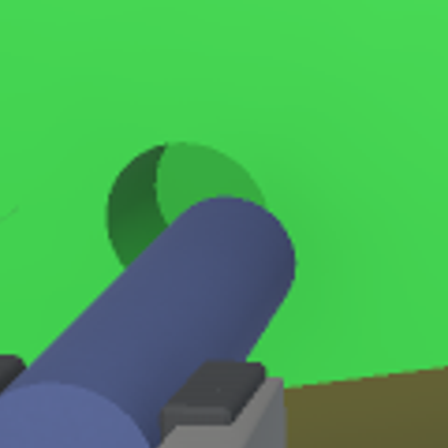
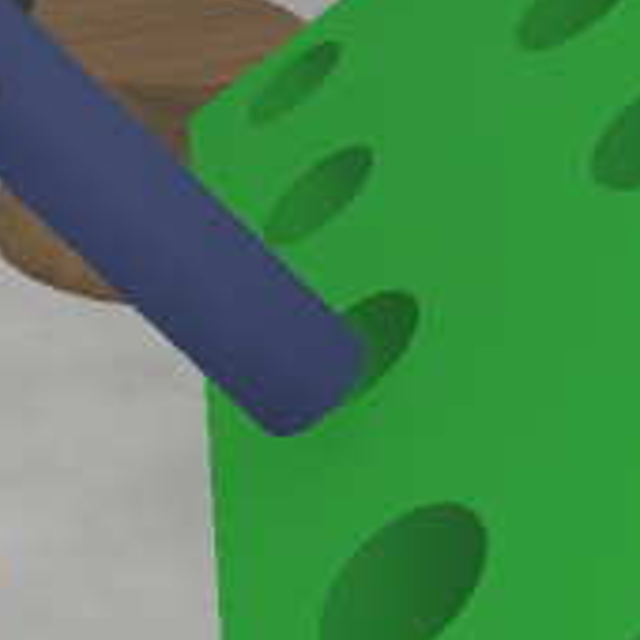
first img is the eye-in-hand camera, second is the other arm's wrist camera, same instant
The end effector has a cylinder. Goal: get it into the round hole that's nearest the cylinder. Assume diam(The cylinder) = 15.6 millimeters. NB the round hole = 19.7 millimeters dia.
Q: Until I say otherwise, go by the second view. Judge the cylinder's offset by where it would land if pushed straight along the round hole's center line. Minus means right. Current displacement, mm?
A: 6 mm

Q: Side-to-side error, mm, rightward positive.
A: -6 mm

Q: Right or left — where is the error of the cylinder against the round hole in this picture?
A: Left

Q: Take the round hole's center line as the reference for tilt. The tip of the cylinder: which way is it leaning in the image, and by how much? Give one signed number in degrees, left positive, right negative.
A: -2°

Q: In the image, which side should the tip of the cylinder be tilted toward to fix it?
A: Left

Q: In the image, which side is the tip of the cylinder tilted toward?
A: Right

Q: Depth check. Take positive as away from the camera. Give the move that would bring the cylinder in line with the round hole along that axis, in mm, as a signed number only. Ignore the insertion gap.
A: +3

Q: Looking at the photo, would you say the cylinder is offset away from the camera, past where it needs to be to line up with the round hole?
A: No
